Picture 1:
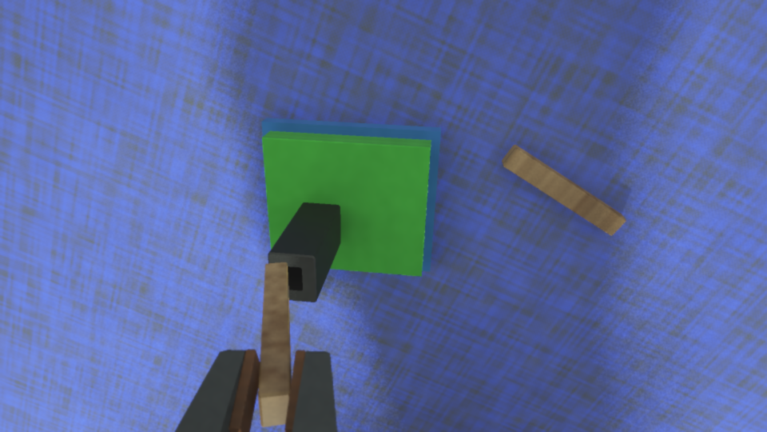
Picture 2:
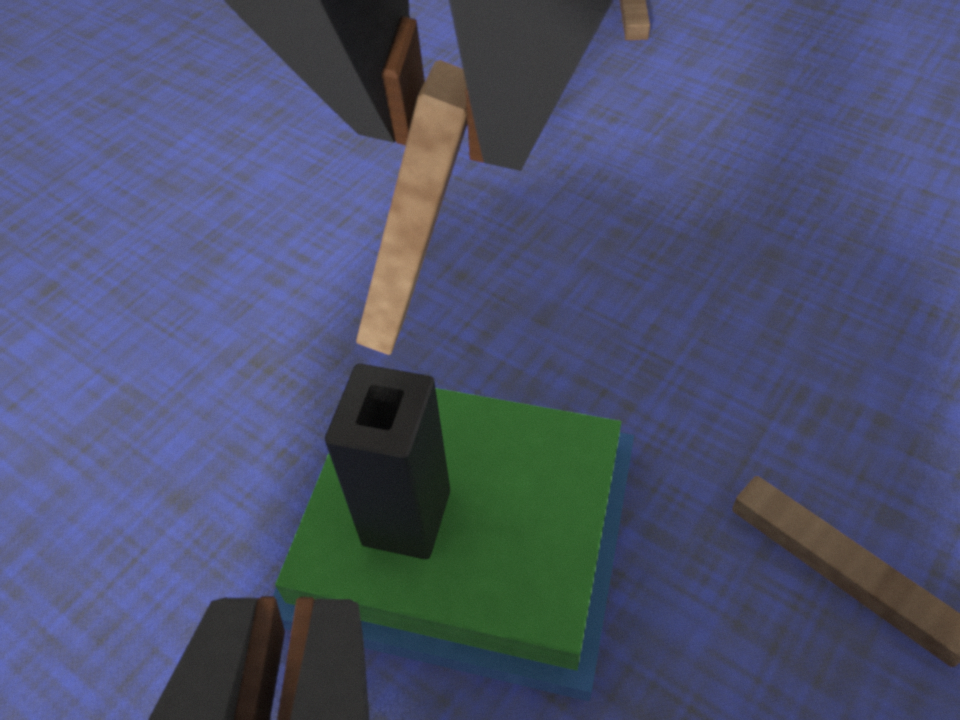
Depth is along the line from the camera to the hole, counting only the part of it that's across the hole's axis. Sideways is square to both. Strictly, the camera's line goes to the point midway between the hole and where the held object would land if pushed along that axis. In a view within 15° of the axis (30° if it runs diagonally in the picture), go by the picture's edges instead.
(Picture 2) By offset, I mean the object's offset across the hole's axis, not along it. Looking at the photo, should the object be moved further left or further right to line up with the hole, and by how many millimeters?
Further left, 2.5 mm
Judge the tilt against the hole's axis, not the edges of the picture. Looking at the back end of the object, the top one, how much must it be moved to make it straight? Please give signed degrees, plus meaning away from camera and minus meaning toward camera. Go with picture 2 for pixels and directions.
+7°
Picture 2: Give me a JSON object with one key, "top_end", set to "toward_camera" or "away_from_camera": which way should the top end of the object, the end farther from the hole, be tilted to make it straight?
{"top_end": "away_from_camera"}
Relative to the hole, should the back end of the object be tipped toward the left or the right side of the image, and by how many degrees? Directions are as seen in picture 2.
Toward the left side, 16 degrees
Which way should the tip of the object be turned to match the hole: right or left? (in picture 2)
Right
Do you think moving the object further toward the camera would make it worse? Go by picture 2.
No
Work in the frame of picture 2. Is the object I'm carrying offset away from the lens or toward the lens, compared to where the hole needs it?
It's offset away from the lens.
